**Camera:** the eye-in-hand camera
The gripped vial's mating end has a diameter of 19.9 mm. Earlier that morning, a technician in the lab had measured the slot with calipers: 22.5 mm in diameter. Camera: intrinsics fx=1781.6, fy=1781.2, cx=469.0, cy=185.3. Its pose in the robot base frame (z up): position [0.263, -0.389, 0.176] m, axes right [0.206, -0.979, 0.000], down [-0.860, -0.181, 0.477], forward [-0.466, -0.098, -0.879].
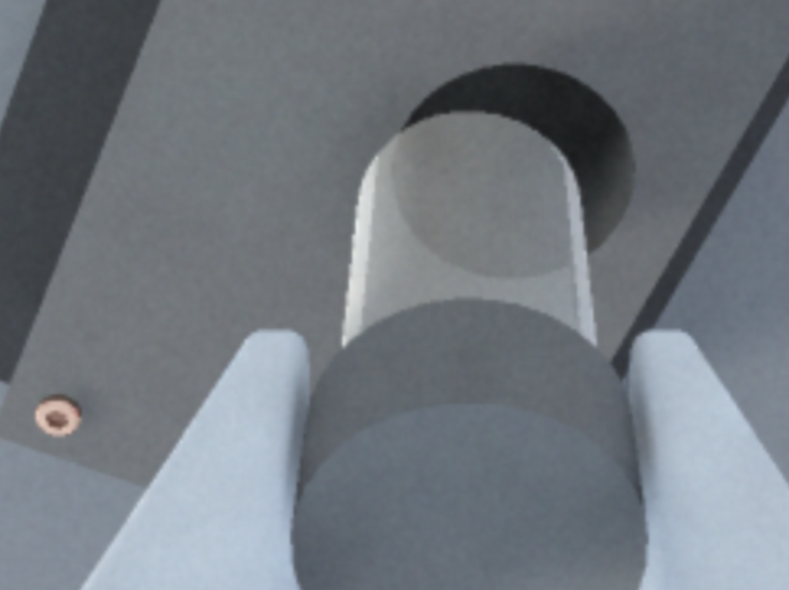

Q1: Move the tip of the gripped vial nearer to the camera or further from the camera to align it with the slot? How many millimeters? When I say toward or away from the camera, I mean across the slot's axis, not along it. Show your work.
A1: Tip at (469, 206), slot at (513, 174)
Gap along the axis ≈ 5.0 mm
Pushed straight in, it lands at (469, 179)
Its miss has a component of 4.0 px further from the camera
Scale that way ≈ 9.55 px/mm
Offset = 4.0 / 9.55 = 0.4 mm
=> nearer, 0.4 mm
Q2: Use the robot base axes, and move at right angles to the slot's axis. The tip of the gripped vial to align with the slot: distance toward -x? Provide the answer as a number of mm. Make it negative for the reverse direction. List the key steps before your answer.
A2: Move to the right ≈ 4.1 mm, along [0.23, -0.97, 0.00]
Move further from the camera ≈ -0.4 mm, along [-0.97, -0.23, 0.00]
x: 4.1 × 0.23 + -0.4 × -0.97 = 1.3 mm
=> -1.3
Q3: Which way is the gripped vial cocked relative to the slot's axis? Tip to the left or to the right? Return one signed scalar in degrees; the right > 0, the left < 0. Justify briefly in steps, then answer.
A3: Tip at (469, 206)
30 mm back along its center line: (469, 400)
If it were straight, that would be at (469, 400)
The difference has a component of 0.0 px to the right
At about 13.32 px/mm, that's 0.0 / 13.32 = 0.0 mm
Its back end leans asin(0.0 / 30) = 0° that way
=> 0
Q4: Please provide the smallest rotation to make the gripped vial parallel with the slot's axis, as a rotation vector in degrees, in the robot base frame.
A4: [0, 0, 0]
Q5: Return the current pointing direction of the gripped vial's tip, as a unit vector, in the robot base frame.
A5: [0.00, 0.00, -1.00]
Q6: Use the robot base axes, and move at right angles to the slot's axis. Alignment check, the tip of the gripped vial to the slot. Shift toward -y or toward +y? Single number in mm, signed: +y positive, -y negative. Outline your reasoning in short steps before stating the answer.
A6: Move to the right ≈ 4.1 mm, along [0.23, -0.97, 0.00]
Move further from the camera ≈ -0.4 mm, along [-0.97, -0.23, 0.00]
y: 4.1 × -0.97 + -0.4 × -0.23 = -3.9 mm
=> -3.9
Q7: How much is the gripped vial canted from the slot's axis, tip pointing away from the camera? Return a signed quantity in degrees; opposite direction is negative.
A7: 0
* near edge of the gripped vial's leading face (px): (466, 117)
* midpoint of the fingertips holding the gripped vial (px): (469, 418)
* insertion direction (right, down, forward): [0.00, -0.48, 0.88]
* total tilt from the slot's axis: 0°
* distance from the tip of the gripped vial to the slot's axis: 4.1 mm
